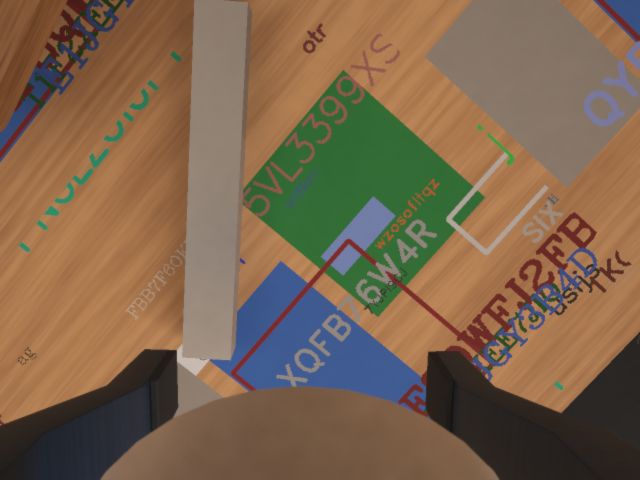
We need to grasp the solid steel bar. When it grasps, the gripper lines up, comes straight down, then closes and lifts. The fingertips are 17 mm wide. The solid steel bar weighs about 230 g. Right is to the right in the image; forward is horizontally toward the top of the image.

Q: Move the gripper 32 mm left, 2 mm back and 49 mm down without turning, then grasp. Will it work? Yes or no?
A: Yes

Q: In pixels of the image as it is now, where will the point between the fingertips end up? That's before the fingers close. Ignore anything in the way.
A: [215, 329]

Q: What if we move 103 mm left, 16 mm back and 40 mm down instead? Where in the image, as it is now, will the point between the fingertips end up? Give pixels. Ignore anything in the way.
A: [7, 380]

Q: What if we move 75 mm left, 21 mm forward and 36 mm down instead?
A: [78, 278]
